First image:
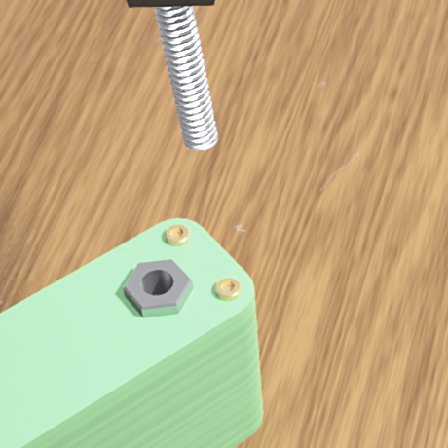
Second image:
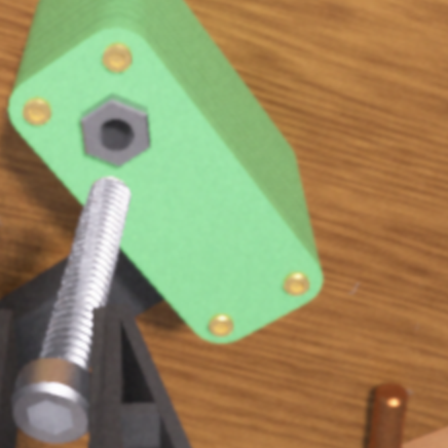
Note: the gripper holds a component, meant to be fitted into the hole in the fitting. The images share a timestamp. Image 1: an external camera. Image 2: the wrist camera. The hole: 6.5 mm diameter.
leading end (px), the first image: [201, 141]
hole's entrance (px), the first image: [157, 282]
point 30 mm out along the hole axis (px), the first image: [138, 177]
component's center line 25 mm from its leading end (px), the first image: [175, 14]
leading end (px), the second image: [110, 193]
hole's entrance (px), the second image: [116, 135]
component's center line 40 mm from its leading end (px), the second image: [52, 407]
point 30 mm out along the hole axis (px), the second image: [108, 227]
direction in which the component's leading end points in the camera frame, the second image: [0.12, -0.60, 0.79]
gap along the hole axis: 39.4 mm
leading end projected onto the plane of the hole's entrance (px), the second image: [119, 74]
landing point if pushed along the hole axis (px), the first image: [216, 283]
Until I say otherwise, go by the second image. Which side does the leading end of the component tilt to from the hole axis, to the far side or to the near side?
near side
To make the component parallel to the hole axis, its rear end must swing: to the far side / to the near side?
near side
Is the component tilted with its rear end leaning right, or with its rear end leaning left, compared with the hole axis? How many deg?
left, 6.2 degrees
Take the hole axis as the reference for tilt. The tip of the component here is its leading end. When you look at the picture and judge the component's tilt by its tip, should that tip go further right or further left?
The tip should go further left.
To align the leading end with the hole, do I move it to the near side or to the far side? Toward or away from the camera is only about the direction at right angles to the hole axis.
far side
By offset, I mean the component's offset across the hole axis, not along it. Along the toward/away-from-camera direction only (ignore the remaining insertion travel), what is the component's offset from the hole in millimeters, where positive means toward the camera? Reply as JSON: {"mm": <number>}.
{"mm": 11.7}
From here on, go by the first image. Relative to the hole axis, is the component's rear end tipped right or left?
left
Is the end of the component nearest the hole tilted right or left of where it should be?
right
